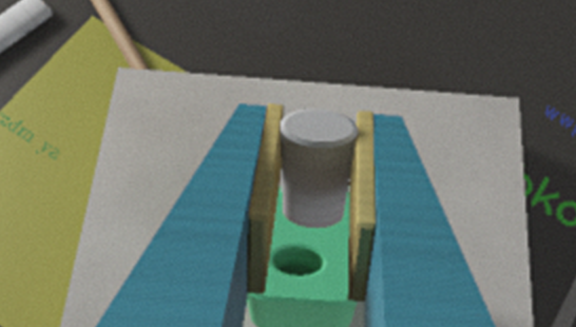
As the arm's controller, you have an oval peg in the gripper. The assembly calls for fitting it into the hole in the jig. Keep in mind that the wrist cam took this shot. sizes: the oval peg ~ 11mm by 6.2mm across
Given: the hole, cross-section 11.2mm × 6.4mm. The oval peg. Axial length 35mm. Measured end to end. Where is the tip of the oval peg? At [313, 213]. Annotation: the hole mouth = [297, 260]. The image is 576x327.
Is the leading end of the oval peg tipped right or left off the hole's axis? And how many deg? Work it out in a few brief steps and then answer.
Leading end at [313, 213]
30 mm back along its center line: [318, 140]
If it were straight, that would be at [319, 139]
The difference has a component of 0.8 px left
At about 6.89 px/mm, that's 0.8 / 6.89 = 0.1 mm
Its top leans asin(0.1 / 30) = 0° that way
Answer: 0°

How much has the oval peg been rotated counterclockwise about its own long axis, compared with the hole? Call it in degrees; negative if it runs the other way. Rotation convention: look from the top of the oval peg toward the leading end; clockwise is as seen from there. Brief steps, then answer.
Across its leading end, its midline runs from [286, 211] to [339, 215]
Matched to the hole, that would run from [286, 211] to [339, 215]
So it's rolled about 0°
Answer: 0
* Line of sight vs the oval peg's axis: 21°
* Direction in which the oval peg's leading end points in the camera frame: [-0.04, 0.46, 0.88]
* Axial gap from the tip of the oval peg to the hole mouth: 31.1 mm
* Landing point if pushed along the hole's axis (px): [309, 264]
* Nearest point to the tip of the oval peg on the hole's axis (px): [299, 208]
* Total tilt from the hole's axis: 0°
